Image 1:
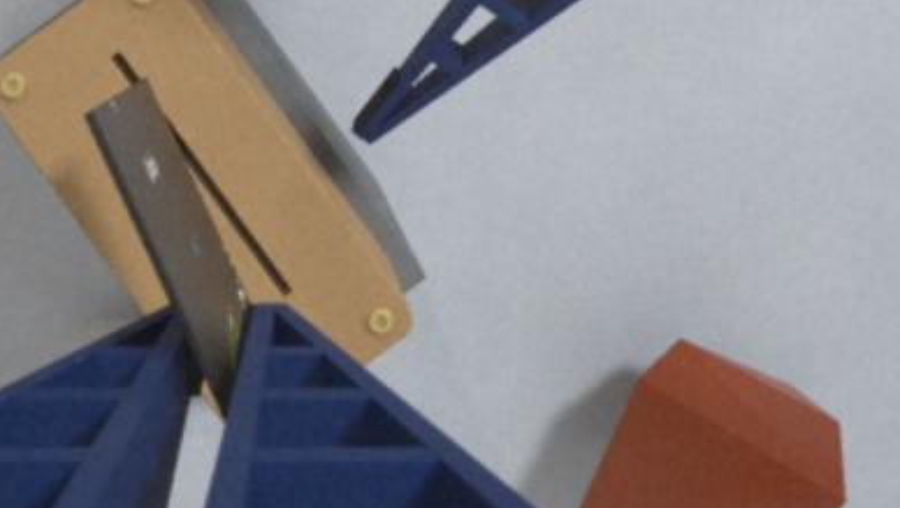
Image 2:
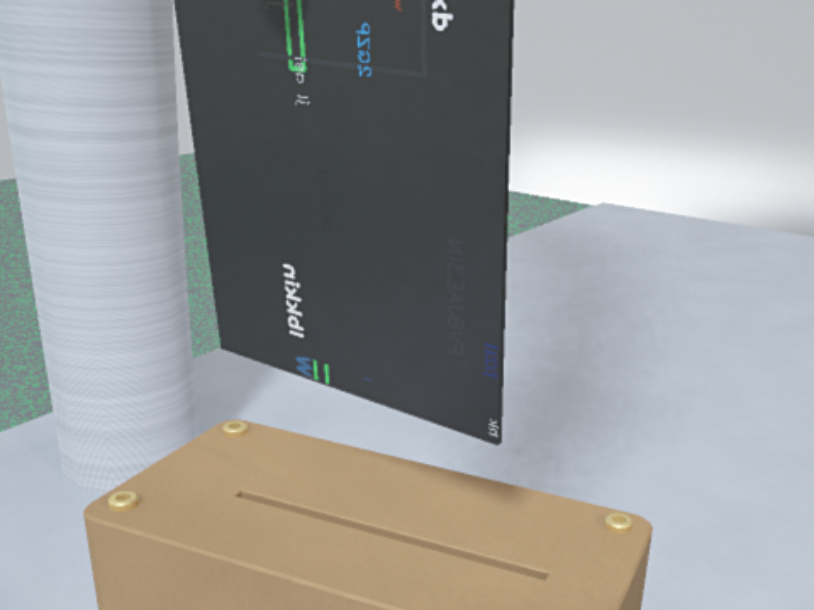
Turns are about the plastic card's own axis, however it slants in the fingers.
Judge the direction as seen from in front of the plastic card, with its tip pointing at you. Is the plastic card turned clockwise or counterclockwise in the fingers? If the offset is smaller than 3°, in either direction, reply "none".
Clockwise
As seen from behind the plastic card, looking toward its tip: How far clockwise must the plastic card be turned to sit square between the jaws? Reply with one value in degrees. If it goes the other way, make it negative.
25
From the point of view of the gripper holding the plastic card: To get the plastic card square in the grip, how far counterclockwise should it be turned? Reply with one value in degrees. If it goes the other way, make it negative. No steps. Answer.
-25
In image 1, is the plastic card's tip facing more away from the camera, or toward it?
Away
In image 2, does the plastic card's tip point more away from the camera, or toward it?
Away
